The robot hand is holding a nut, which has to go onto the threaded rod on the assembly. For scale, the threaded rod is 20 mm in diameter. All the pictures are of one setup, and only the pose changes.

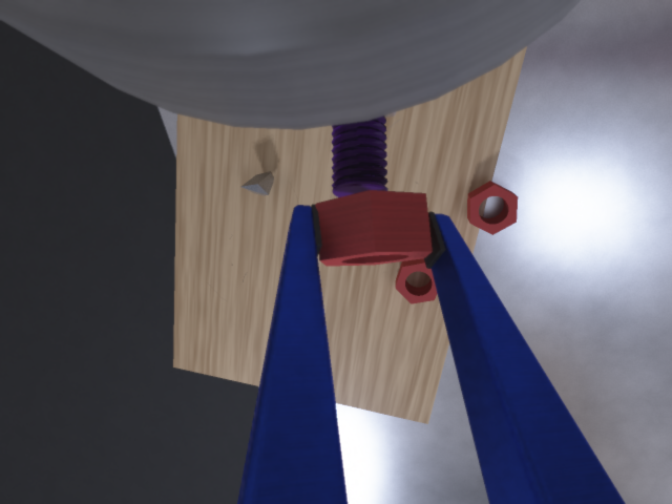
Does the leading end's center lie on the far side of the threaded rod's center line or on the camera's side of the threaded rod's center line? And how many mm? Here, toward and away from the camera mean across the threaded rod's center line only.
14.9 mm to the camera's side

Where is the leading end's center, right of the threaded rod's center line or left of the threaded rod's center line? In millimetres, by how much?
3.4 mm right

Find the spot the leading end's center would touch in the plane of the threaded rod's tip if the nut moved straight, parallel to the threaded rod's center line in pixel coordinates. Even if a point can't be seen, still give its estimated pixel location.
(370, 179)

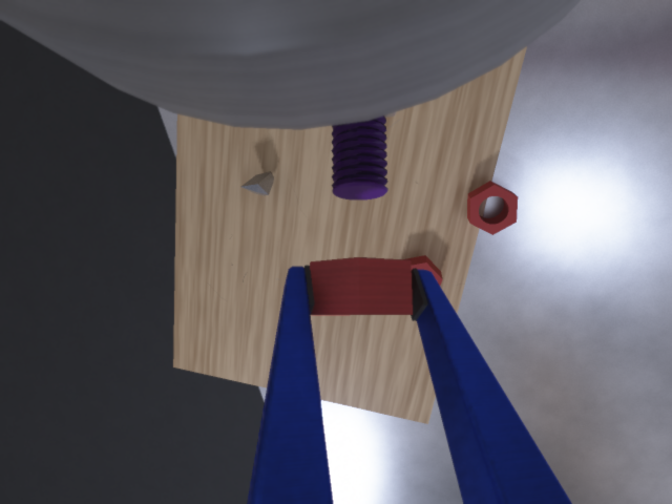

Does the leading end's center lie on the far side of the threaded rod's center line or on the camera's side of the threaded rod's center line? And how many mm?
0.0 mm

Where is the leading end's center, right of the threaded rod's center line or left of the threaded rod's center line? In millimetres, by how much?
0.0 mm

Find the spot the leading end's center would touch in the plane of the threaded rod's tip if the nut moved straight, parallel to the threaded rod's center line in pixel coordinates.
(359, 193)

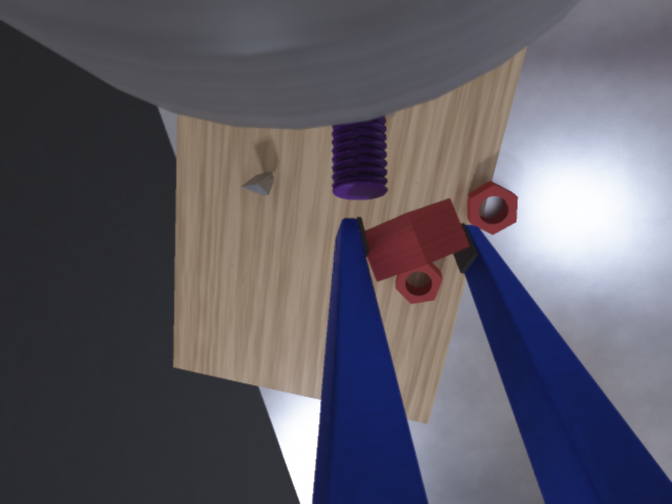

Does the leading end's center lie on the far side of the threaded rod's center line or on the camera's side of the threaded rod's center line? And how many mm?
2.9 mm to the far side

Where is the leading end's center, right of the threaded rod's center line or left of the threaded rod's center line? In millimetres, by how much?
14.2 mm right

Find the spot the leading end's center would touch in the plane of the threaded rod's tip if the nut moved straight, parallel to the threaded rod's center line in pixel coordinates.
(400, 194)

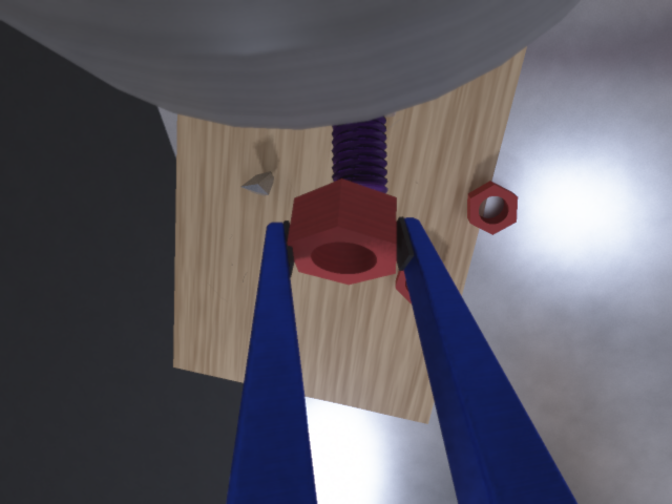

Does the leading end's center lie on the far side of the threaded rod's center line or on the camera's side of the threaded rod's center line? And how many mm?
7.1 mm to the camera's side

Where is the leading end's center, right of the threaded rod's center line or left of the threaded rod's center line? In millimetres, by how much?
4.4 mm left

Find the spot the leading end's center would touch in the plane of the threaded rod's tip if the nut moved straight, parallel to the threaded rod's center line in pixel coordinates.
(346, 187)

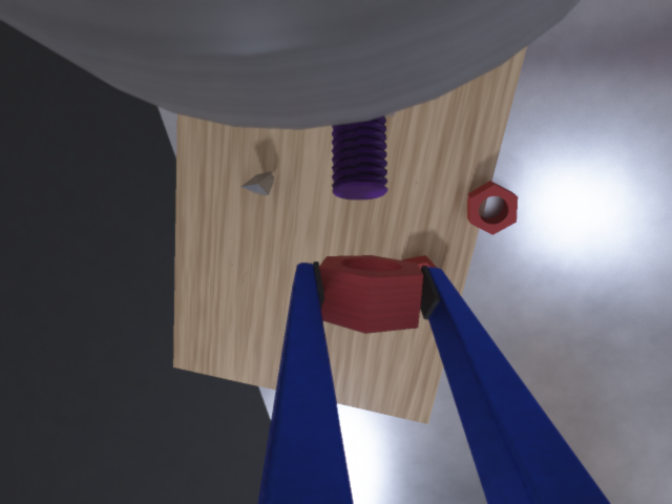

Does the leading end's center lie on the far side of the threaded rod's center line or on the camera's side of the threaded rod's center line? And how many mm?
4.6 mm to the camera's side

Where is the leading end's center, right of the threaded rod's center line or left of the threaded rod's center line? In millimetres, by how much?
3.3 mm right

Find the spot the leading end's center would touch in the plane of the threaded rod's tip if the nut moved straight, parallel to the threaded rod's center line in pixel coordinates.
(369, 189)
